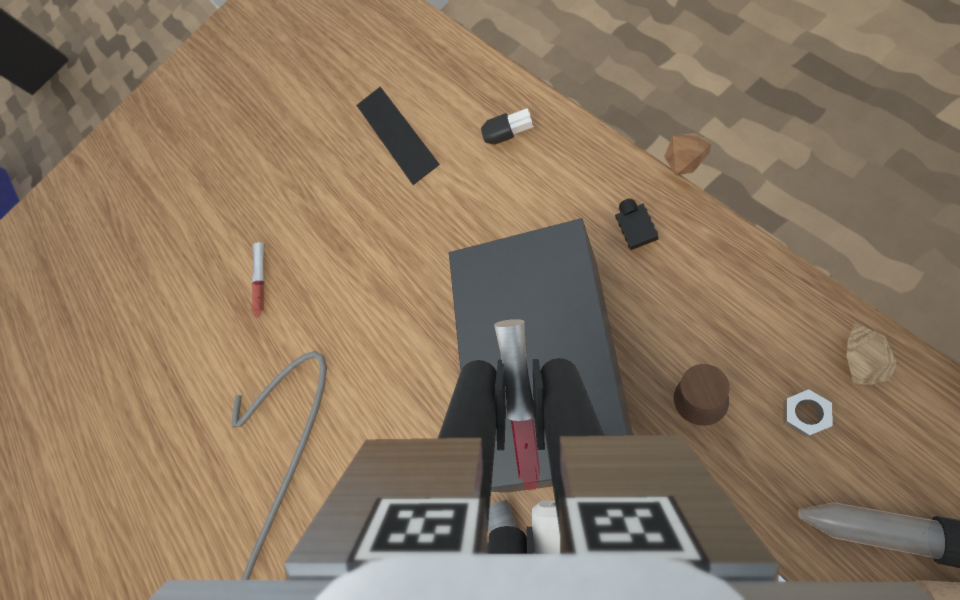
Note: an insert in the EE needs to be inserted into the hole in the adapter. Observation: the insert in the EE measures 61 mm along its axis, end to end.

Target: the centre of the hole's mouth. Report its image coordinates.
x=559, y=503
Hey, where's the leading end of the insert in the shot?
x=531, y=489
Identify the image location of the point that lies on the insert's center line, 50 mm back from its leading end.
x=513, y=354
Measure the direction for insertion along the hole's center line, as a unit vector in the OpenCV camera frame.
[0.03, 1.00, 0.06]
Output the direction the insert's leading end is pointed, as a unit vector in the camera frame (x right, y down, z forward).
[0.14, 0.96, 0.25]
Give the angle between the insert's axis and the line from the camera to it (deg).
56°
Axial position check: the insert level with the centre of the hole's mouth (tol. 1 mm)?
No
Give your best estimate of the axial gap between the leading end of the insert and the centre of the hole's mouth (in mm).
5.0 mm
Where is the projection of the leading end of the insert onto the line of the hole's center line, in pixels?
x=558, y=489
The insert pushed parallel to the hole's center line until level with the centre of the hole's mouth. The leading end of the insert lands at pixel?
x=531, y=503
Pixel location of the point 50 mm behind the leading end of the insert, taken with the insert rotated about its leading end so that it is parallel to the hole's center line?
x=528, y=345
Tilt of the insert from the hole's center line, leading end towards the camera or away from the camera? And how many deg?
Away, 12°
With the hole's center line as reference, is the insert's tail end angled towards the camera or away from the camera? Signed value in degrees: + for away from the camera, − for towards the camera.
-12
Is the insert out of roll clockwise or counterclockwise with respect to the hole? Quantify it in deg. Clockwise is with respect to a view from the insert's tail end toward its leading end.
Can't tell exactly from this view: somewhere between 31° clockwise and 1° counterclockwise. I'd look again from closer, or from another side.
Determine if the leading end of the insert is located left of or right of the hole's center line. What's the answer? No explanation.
Left
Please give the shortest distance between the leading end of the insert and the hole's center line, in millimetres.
9.3 mm
